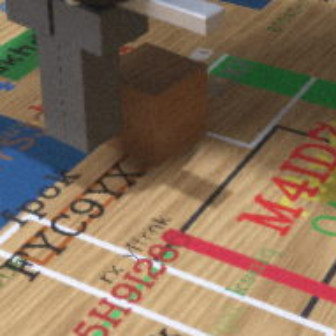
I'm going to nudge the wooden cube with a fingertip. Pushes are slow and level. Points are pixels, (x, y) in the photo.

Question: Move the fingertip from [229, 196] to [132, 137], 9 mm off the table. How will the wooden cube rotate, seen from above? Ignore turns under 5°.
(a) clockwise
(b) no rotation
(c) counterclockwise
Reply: a

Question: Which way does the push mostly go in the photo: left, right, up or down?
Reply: left
